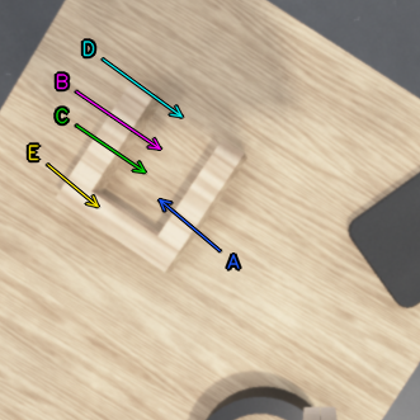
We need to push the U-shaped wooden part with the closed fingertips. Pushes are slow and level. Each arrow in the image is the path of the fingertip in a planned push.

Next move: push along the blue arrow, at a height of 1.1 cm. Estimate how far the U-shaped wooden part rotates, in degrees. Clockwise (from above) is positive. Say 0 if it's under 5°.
0
